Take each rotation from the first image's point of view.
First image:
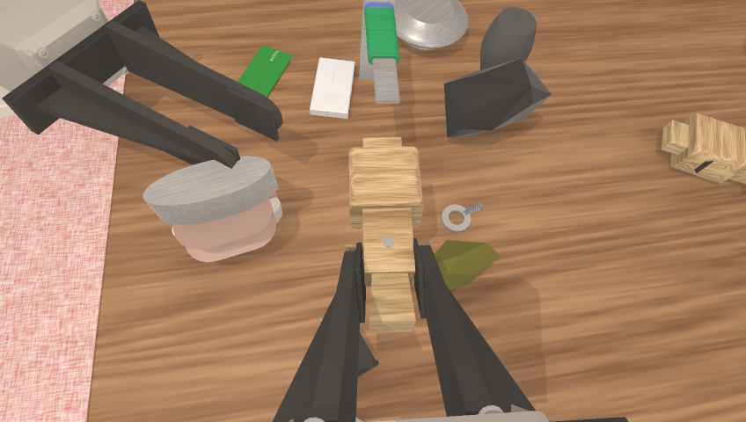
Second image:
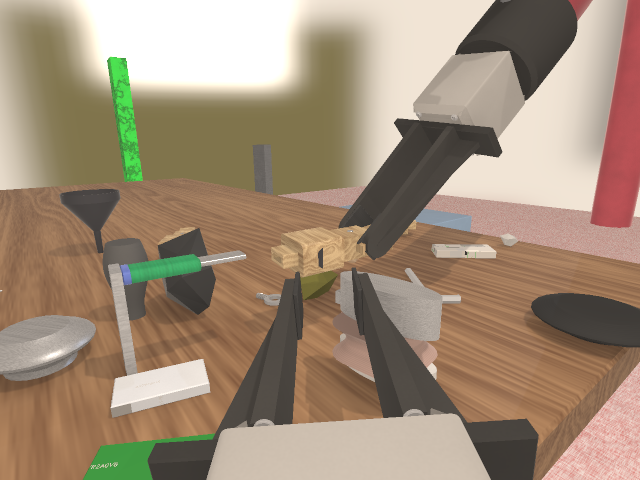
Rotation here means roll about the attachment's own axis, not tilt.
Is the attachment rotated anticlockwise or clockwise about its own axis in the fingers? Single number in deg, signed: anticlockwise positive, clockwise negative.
-4
